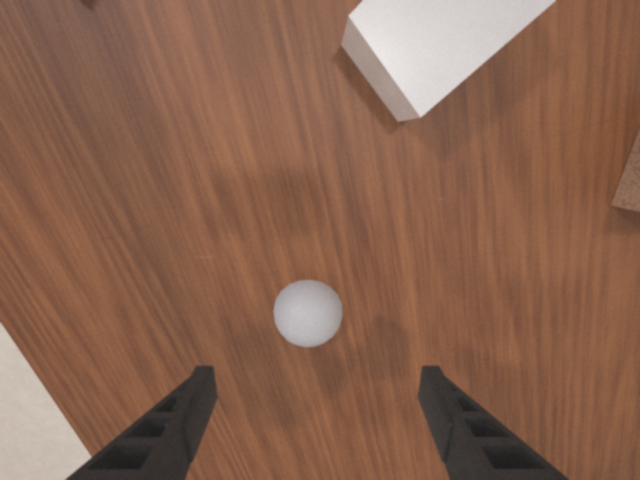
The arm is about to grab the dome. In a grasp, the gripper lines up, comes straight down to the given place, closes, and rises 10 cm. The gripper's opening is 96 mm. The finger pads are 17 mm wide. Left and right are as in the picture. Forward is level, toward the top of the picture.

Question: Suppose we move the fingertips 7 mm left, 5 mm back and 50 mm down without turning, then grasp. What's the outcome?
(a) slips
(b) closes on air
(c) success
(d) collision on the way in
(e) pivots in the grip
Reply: a
